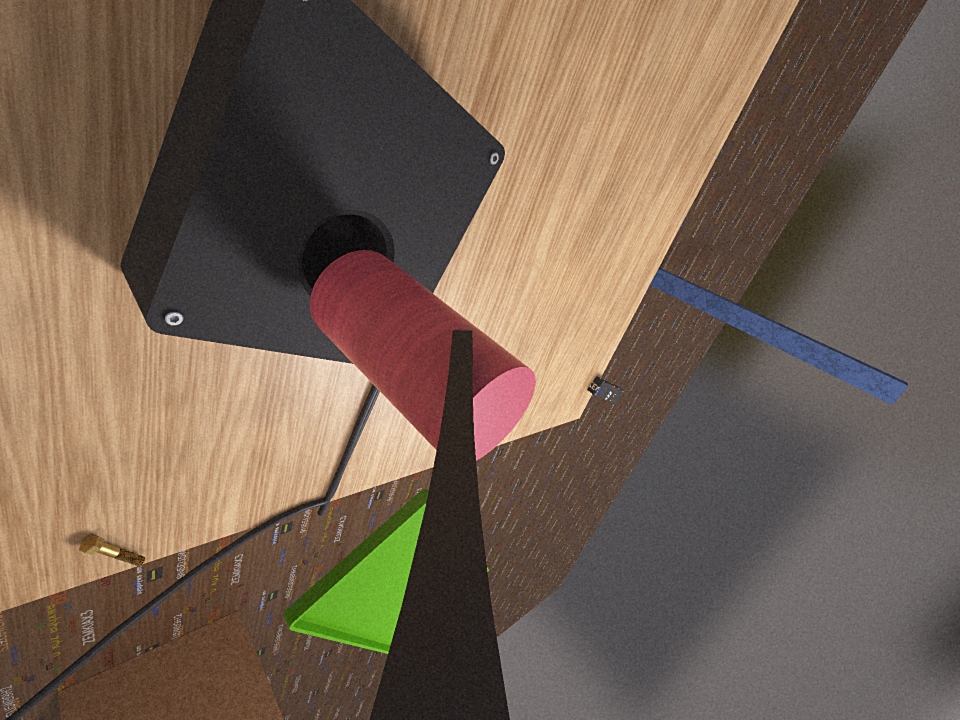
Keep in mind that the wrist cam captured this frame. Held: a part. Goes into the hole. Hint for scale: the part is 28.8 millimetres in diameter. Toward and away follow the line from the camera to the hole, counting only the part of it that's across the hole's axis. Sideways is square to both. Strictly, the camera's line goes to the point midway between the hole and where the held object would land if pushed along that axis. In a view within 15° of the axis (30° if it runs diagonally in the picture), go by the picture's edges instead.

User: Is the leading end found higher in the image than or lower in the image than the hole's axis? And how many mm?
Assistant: Lower, 6.6 mm

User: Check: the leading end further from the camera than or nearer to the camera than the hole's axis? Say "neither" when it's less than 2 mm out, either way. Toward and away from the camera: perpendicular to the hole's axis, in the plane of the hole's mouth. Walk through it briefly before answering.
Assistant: Leading end at (356,295), hole at (349,261)
Gap along the axis ≈ 14.9 mm
Pushed straight in, it lands at (333,274)
Its miss has a component of 3.7 px nearer to the camera
Scale that way ≈ 2.74 px/mm
Offset = 3.7 / 2.74 = 1.4 mm
Answer: neither

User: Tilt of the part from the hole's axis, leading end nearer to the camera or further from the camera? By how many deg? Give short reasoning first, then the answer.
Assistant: If it were straight, the part would be seen about 39° from end-on
It's seen about 43° from end-on
Its rear end leans 43 - 39 = 4° further from the camera, so its leading end points nearer to the camera
Answer: Nearer, 4°

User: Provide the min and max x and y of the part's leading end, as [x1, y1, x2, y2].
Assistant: [310, 250, 396, 336]

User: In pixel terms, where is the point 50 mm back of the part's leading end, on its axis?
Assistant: (466,393)

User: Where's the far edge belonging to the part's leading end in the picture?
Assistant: (382,316)

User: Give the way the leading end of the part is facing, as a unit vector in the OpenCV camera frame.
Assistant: [-0.68, -0.55, 0.49]

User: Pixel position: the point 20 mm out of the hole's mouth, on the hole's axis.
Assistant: (382,288)

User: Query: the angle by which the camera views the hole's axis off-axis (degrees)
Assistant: 36°

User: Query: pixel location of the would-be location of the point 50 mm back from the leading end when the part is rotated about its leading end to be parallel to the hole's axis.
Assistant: (459,388)

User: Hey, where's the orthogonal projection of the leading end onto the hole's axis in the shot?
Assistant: (373,281)

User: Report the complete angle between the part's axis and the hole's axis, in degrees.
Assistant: 5°
